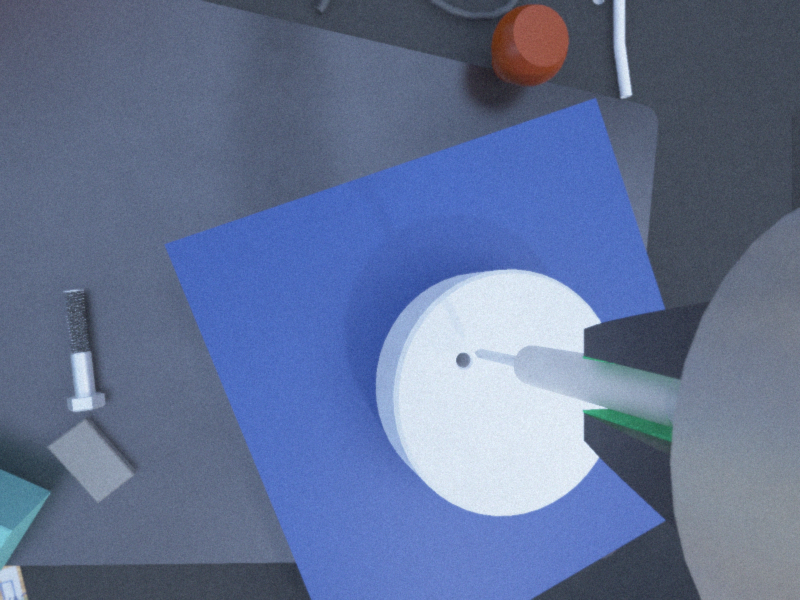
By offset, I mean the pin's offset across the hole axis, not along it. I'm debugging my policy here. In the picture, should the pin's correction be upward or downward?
Downward
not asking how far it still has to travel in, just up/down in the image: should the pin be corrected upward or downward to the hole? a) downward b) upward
a
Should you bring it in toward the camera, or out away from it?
In toward the camera
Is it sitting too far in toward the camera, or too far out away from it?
Too far out away from it
